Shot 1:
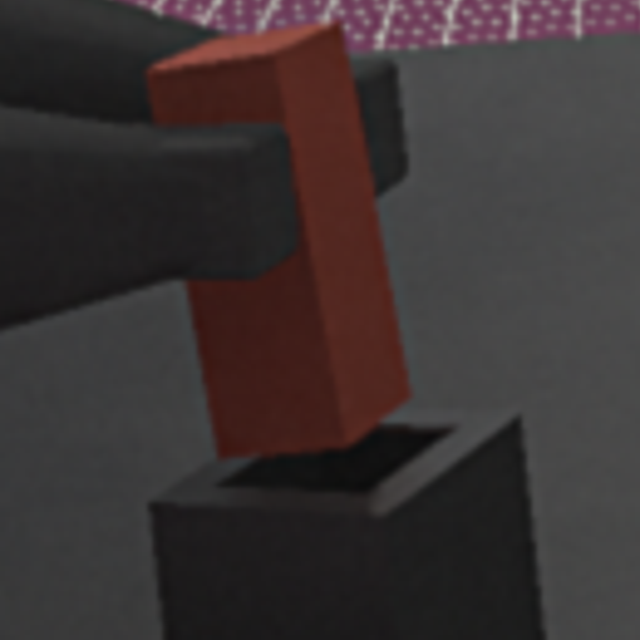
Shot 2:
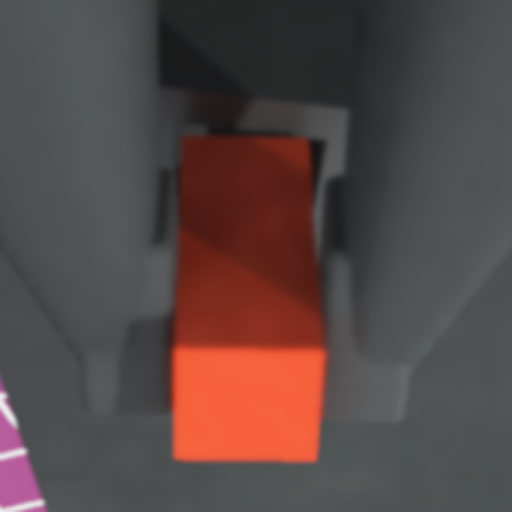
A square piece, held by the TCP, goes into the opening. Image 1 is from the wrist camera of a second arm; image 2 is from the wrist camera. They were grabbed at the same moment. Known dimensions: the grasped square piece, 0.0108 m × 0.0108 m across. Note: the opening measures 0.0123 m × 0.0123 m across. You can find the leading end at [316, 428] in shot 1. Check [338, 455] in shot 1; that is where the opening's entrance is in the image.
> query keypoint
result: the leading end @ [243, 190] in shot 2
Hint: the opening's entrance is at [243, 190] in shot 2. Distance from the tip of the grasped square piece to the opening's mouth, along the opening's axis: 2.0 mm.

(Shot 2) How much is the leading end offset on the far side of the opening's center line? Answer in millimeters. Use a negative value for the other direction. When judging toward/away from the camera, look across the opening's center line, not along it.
-1.7
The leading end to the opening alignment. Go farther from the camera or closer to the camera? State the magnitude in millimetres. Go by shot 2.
1.7 mm farther
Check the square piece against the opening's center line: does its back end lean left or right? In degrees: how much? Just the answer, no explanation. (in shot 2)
2 degrees right
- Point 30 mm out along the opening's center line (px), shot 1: [294, 56]
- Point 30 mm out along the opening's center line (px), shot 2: [233, 440]
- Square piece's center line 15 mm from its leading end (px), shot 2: [245, 293]
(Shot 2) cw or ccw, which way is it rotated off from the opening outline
ccw
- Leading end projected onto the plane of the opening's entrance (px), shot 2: [244, 176]
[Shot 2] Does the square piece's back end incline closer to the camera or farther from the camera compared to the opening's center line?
Closer
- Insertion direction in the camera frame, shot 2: [0.00, -0.75, 0.66]
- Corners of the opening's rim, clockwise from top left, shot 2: [180, 126], [321, 143], [301, 250], [169, 235]
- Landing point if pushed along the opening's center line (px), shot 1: [319, 455]
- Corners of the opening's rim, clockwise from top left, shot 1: [222, 483], [313, 422], [452, 428], [365, 491]
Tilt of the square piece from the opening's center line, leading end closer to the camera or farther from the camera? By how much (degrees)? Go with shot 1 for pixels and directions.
4 degrees closer
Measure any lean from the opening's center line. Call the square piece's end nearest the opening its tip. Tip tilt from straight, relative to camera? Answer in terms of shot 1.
4° toward the camera.
